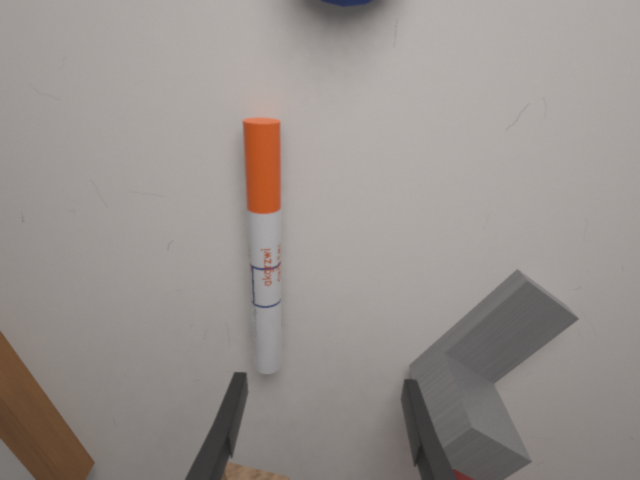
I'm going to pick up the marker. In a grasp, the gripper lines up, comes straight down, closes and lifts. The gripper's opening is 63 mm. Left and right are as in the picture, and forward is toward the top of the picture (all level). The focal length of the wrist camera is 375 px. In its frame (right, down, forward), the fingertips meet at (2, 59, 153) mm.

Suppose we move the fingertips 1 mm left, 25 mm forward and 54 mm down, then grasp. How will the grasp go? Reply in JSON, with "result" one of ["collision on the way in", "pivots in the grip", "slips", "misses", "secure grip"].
{"result": "collision on the way in"}

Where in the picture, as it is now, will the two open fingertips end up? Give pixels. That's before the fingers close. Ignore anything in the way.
(263, 263) and (387, 267)

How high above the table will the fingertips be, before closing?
10 mm

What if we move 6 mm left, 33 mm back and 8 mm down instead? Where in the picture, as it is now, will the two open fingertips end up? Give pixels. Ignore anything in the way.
(244, 419) and (379, 425)

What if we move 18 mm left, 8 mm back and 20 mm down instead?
(219, 359) and (355, 365)
